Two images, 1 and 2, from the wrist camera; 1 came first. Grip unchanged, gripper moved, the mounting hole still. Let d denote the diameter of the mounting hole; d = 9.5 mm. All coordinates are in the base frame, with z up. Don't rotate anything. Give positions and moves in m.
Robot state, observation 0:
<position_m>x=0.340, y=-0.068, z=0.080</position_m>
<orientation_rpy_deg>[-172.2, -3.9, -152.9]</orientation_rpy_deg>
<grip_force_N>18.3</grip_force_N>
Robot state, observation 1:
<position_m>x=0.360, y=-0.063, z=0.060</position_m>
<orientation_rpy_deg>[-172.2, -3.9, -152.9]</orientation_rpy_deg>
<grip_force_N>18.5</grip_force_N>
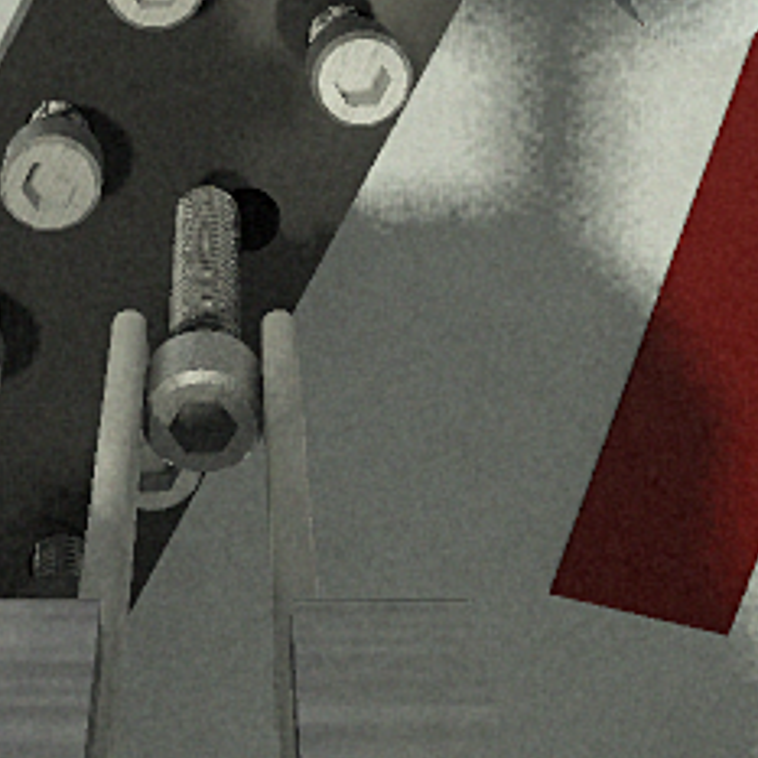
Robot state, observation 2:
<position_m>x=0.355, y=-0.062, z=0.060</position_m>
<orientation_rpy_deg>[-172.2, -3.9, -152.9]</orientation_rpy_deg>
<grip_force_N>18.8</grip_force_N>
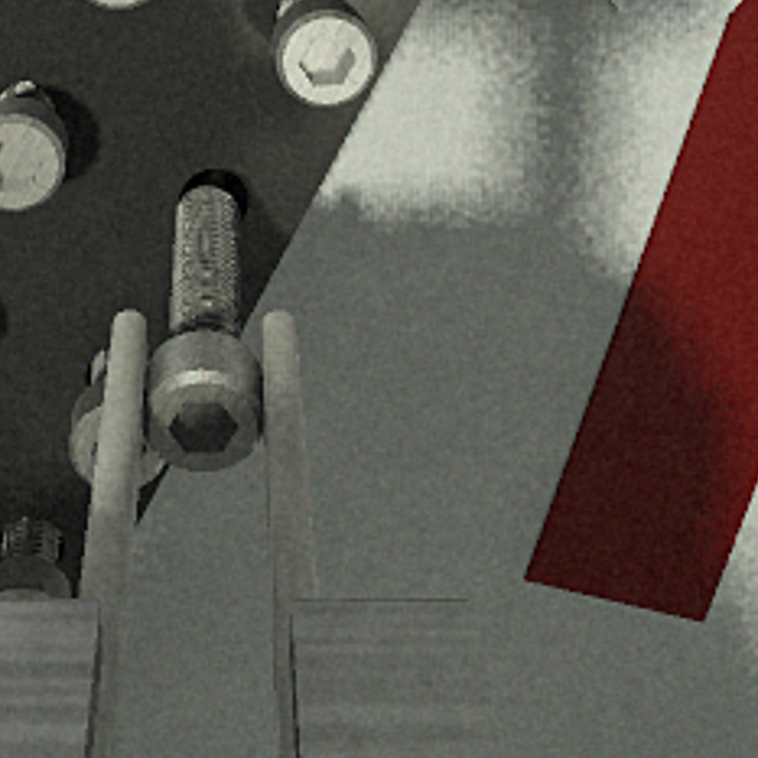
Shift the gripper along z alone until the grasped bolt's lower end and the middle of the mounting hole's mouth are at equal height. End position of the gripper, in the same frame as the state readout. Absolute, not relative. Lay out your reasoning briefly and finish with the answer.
Now at x=0.355, y=-0.062, z=0.060
Move by x=0.000, y=0.000, z=-0.010
x: 0.355 + 0.000 = 0.355
y: -0.062 + 0.000 = -0.062
z: 0.060 - 0.010 = 0.050
Answer: x=0.355, y=-0.062, z=0.050
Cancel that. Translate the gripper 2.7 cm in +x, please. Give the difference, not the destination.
x=0.027, y=0.000, z=0.000
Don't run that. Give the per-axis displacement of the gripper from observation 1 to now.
x=-0.005, y=0.001, z=0.000
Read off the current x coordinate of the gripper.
0.355 m
